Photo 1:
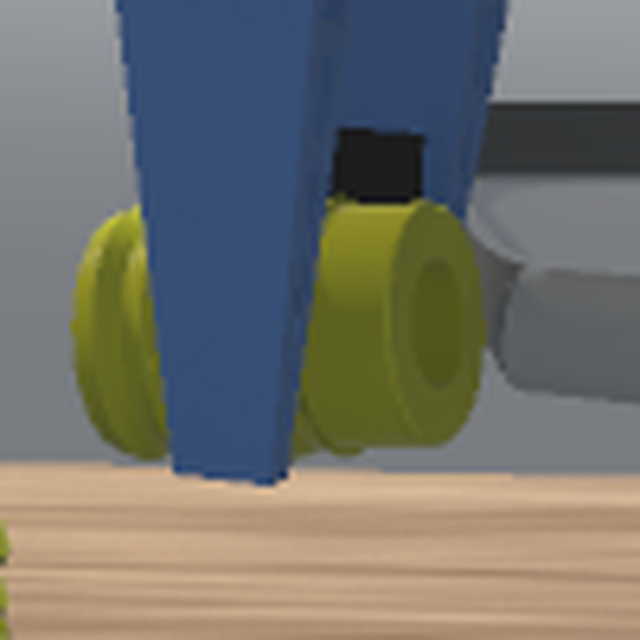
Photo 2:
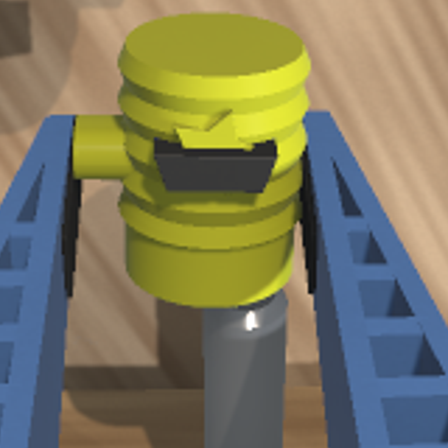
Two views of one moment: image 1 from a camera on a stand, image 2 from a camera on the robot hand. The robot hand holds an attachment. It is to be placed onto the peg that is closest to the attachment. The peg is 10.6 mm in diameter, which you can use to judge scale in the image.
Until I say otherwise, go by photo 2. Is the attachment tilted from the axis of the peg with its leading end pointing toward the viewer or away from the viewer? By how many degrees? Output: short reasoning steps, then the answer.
If it were straight, the attachment would be seen about 52° from end-on
It's seen about 60° from end-on
Its back end leans 60 - 52 = 8° away from the viewer, so its leading end points toward the viewer
=> 8° toward
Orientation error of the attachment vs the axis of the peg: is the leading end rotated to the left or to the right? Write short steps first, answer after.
Leading end at (208, 265)
20 mm back along its center line: (212, 115)
If it were straight, that would be at (207, 126)
The difference has a component of 4.6 px to the right
At about 8.71 px/mm, that's 4.6 / 8.71 = 0.5 mm
Its back end leans asin(0.5 / 20) = 1° that way, so its leading end points to the left
=> Left
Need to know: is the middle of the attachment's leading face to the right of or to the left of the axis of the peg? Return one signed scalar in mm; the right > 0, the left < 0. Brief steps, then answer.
Leading end at (208, 265), peg at (245, 291)
Gap along the axis ≈ 4.5 mm
Pushed straight on, it lands at (209, 294)
Its miss has a component of 36.5 px to the left
Scale that way ≈ 8.08 px/mm
Offset = 36.5 / 8.08 = 4.5 mm
=> -4.5
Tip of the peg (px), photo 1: (508, 326)
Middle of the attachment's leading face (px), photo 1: (438, 324)
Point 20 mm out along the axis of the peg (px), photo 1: (286, 302)
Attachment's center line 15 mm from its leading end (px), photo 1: (273, 329)
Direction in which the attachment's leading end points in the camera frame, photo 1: [0.85, -0.01, -0.53]
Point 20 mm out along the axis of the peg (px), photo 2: (247, 157)
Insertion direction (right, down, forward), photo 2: [0.01, 0.84, 0.54]
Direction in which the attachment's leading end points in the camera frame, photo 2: [-0.02, 0.91, 0.42]
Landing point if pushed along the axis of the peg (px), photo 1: (489, 329)
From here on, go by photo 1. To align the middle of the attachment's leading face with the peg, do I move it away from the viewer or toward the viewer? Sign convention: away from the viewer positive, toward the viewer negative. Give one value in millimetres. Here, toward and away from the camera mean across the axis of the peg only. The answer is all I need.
4.5
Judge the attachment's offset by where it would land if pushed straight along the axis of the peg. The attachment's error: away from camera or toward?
Toward the camera.
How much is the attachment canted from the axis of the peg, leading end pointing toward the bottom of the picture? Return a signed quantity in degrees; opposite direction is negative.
-7
